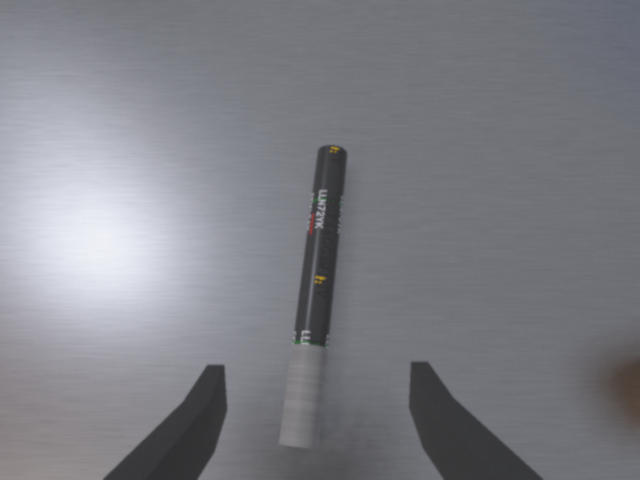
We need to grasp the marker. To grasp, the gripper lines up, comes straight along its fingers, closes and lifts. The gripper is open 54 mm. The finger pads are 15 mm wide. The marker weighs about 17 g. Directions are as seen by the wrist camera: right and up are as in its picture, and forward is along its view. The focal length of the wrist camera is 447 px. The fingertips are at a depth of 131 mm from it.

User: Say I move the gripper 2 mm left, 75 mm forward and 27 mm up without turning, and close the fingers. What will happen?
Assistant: It's held firmly, and lifts cleanly.

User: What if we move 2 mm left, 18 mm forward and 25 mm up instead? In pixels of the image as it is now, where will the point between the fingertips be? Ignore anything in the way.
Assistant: (311, 295)

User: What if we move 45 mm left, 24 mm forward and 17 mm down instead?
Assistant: (190, 411)

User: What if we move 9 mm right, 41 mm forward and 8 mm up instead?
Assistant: (342, 330)

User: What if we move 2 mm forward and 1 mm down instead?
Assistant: (318, 386)
